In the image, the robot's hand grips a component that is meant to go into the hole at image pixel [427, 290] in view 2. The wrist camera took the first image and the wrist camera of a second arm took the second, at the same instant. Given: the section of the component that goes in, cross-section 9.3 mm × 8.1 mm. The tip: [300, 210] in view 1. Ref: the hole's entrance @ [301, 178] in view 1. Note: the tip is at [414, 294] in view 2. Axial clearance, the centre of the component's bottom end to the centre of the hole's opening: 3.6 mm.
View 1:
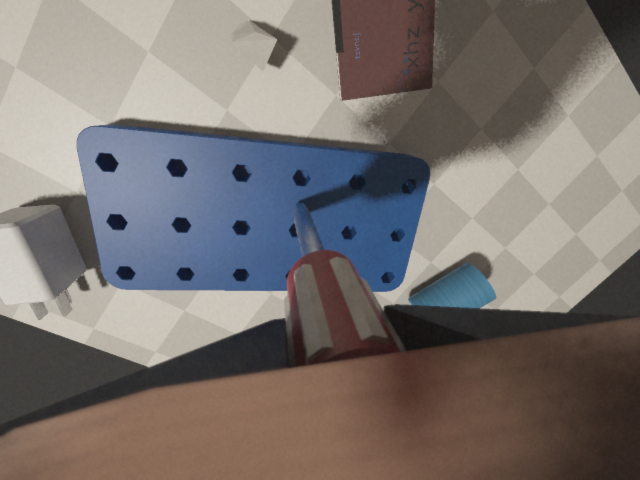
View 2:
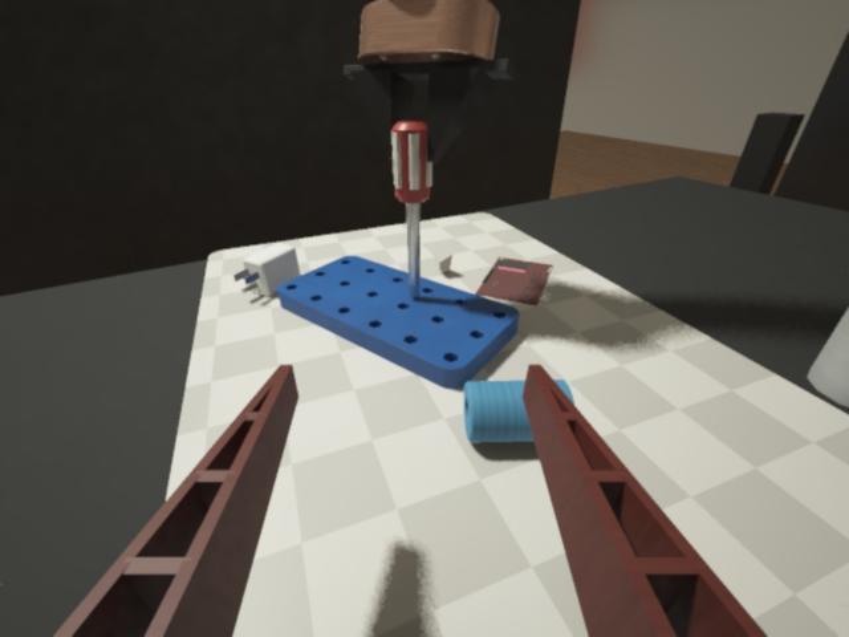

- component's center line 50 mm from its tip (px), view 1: [311, 247]
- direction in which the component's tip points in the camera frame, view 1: [-0.16, -0.40, 0.90]
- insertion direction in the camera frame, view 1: [-0.15, -0.40, 0.90]
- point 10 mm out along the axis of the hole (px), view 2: [427, 279]
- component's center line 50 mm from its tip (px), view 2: [413, 233]
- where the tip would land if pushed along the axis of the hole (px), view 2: [415, 298]
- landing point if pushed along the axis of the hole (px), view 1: [299, 208]

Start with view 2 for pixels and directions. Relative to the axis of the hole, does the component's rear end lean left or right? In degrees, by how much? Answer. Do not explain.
0°

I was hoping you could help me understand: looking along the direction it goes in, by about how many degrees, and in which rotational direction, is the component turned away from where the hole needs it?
8° counterclockwise

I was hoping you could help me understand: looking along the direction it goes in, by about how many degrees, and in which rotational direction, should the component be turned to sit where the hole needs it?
8° clockwise

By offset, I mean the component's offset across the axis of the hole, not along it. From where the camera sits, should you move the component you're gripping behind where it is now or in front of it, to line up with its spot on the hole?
Behind

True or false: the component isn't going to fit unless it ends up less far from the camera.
False
